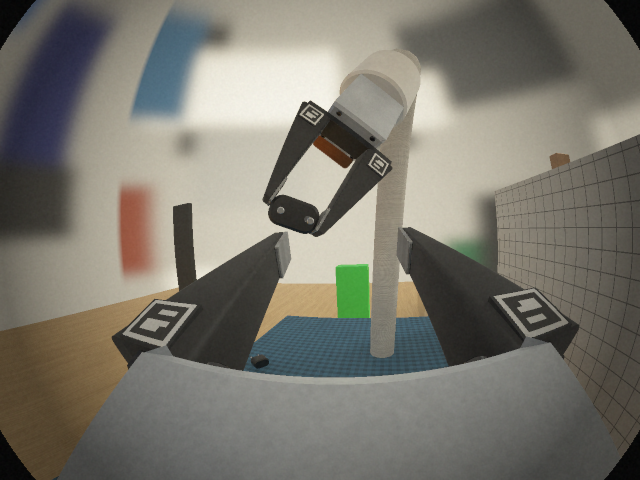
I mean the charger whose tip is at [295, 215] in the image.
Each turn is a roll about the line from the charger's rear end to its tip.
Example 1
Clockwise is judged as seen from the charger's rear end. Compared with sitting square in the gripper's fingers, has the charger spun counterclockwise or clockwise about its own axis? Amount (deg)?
clockwise, 14.7°
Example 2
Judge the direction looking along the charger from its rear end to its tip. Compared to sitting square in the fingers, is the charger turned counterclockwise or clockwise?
clockwise
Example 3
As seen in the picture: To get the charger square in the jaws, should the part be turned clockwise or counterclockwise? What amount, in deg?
clockwise, 14.7°
